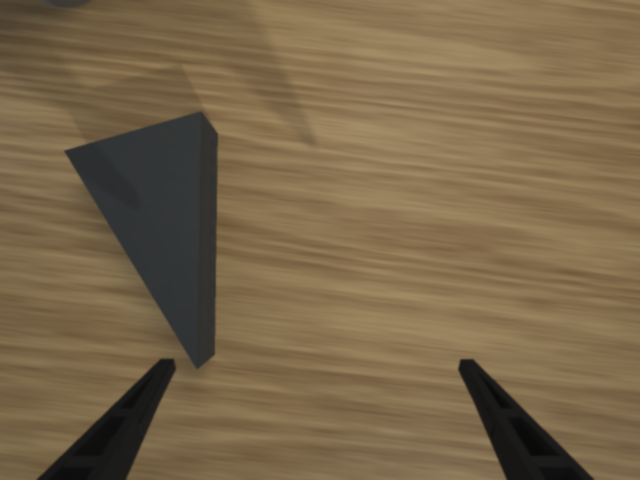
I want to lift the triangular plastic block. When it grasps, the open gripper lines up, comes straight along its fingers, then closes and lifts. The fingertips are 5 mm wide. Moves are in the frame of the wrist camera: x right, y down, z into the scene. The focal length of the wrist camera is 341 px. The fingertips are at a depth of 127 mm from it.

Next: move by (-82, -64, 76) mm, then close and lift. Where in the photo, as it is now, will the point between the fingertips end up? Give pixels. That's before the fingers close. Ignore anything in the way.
(180, 210)

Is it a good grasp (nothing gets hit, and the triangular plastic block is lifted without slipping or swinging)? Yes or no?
Yes

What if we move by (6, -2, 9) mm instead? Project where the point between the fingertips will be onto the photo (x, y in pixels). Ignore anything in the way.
(331, 350)

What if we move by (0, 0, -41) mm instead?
(316, 422)
